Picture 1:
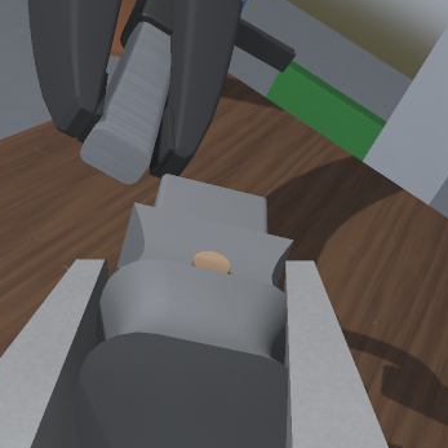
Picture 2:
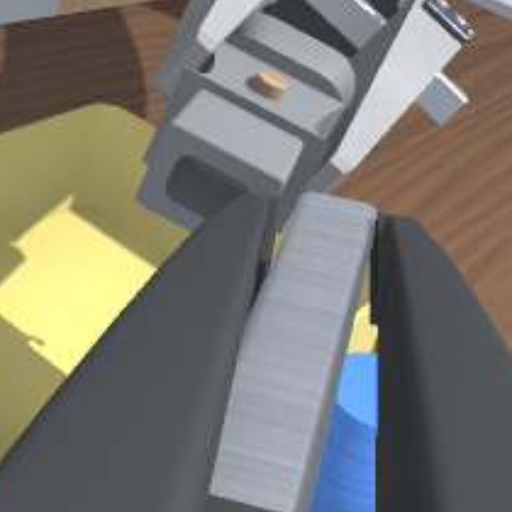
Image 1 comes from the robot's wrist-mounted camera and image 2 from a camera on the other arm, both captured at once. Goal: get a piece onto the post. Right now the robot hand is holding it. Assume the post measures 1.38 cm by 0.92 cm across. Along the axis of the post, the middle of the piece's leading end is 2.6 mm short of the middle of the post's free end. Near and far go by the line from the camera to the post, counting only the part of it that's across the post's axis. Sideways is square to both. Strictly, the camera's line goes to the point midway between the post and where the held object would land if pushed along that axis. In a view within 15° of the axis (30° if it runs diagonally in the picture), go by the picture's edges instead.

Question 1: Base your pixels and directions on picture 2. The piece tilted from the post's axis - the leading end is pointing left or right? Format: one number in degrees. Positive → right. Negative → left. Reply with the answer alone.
0

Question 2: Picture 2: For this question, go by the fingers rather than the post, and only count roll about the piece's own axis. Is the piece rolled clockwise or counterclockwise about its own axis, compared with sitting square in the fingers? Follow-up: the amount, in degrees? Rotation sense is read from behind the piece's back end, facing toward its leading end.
16° clockwise

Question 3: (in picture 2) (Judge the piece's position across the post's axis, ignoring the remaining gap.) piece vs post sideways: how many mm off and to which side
22.4 mm, left

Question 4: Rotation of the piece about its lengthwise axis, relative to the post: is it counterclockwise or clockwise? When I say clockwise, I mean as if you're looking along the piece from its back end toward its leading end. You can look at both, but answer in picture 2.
Counterclockwise

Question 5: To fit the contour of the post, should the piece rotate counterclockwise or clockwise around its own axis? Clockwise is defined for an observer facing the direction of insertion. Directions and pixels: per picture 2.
Clockwise

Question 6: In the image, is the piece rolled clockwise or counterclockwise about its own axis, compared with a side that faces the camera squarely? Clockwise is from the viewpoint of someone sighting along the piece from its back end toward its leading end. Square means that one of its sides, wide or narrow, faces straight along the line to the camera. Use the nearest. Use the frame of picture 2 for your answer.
Clockwise
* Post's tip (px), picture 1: [115, 157]
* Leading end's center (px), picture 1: [205, 220]
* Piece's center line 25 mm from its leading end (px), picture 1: [197, 294]
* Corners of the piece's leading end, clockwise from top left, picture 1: [163, 172], [268, 197], [245, 265], [143, 242]
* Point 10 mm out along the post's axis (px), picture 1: [107, 181]
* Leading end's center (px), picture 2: [207, 192]
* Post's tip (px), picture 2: [335, 220]
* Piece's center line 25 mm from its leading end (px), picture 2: [243, 136]
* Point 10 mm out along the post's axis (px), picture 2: [344, 194]
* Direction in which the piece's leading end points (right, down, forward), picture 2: [-0.19, 0.33, -0.92]
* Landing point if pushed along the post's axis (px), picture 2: [203, 198]
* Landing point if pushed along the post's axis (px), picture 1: [206, 213]
